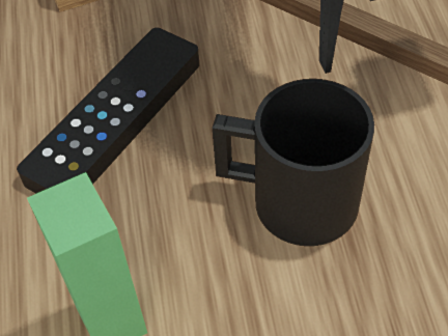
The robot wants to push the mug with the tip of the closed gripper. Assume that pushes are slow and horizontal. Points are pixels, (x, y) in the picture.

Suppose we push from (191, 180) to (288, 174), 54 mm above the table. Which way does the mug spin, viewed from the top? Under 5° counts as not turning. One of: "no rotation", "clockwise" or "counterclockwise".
counterclockwise
